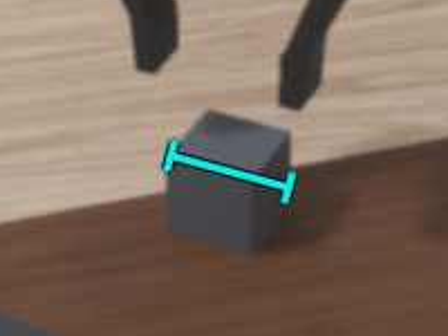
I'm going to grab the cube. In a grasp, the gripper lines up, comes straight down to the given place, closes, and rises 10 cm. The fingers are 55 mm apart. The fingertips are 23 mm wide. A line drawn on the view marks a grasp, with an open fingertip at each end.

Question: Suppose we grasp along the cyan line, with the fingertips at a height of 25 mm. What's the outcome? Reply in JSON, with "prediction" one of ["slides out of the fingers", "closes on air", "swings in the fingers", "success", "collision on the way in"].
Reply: {"prediction": "success"}
